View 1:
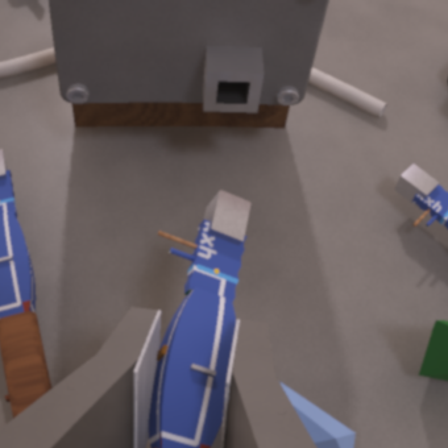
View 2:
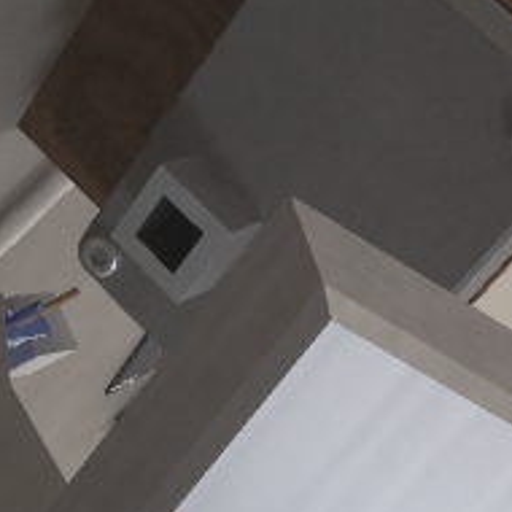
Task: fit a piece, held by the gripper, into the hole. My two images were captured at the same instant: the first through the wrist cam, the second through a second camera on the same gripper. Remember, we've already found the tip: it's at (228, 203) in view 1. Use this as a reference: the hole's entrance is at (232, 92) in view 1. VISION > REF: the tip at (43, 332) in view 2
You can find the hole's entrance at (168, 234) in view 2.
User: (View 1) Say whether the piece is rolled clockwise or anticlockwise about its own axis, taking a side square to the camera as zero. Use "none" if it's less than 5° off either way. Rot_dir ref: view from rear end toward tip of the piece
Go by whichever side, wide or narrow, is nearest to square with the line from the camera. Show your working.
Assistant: Across its tip, its midline runs from (213, 197) to (243, 209)
Square to the camera, that would run from (212, 200) to (245, 207)
So it's rolled about 17° clockwise
So: clockwise

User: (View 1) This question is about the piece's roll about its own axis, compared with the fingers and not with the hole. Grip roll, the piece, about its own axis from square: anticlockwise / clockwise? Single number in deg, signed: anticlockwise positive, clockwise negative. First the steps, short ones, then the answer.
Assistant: Across its tip, its midline runs from (213, 197) to (243, 209)
Square in the fingers, that would run from (212, 201) to (245, 206)
So it's rolled about 23° clockwise
So: -23

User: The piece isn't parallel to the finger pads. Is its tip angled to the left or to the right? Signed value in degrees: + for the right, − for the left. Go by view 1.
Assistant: 3

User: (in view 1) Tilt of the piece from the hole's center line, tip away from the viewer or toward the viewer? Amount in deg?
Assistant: 0°

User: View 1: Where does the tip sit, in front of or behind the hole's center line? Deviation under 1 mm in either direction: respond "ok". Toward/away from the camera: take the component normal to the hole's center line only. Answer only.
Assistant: in front

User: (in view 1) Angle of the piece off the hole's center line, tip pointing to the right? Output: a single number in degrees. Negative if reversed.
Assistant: 12

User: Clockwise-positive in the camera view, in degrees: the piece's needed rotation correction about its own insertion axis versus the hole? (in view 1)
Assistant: -20°

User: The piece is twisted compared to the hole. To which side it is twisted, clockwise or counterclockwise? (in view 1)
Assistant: Clockwise
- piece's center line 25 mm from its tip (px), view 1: (207, 303)
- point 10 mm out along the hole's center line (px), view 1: (234, 119)
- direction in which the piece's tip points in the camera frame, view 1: [0.11, -0.90, 0.41]
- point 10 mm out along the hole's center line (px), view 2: (132, 247)
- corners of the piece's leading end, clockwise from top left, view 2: (6, 317), (54, 291), (80, 348), (31, 373)
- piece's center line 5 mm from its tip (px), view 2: (22, 336)
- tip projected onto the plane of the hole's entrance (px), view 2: (220, 259)
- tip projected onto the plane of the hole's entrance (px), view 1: (223, 69)

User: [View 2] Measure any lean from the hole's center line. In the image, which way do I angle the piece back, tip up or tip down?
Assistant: Tip up

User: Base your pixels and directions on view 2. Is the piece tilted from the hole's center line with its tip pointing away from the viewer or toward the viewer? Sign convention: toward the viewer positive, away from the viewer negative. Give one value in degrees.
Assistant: -10

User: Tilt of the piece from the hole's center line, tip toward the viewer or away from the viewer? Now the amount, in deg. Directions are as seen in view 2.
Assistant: away, 10°
